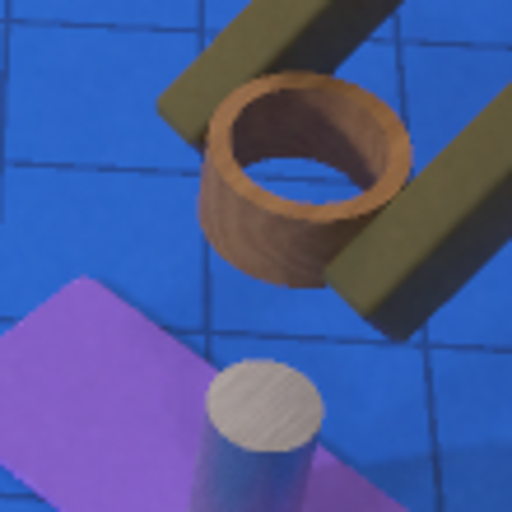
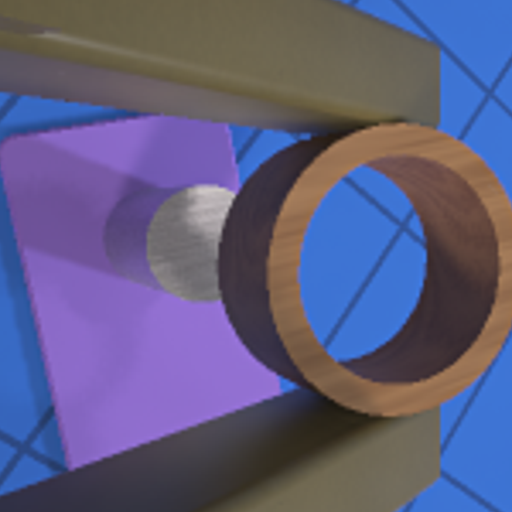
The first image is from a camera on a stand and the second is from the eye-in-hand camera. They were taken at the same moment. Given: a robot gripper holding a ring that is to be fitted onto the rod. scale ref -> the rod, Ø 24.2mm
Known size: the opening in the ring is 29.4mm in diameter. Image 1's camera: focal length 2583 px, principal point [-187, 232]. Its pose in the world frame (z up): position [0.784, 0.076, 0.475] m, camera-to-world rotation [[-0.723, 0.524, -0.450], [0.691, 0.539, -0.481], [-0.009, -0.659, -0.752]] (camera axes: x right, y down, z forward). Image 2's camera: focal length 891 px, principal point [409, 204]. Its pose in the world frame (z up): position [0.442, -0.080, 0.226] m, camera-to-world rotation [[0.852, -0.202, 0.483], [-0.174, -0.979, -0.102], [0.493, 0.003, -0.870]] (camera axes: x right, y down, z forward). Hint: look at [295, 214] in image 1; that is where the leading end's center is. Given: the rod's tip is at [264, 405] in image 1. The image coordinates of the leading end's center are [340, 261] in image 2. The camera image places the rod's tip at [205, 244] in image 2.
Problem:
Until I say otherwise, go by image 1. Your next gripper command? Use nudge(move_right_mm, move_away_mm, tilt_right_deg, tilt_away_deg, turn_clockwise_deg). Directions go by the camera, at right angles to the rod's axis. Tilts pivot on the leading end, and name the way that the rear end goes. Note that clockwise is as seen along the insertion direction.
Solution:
nudge(1.3, 1.3, 0, 0, 0)
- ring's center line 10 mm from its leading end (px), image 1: [302, 179]
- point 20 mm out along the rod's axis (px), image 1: [276, 345]
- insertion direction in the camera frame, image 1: [0.01, 0.66, 0.75]
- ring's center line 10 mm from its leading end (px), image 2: [371, 265]
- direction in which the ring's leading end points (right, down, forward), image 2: [-0.50, 0.00, 0.87]
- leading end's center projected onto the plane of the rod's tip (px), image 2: [214, 244]
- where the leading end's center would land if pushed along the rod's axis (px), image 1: [257, 409]
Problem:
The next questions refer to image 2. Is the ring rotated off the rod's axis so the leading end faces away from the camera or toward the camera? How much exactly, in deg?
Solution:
0°
